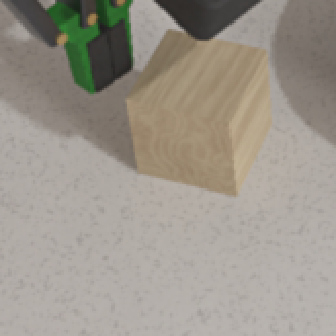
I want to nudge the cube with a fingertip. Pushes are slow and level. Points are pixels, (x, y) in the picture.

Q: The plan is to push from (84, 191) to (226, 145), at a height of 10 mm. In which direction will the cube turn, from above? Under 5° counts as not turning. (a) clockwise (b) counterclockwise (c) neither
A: b

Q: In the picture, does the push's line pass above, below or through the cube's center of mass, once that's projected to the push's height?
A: Below it

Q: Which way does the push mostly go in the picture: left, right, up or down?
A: right
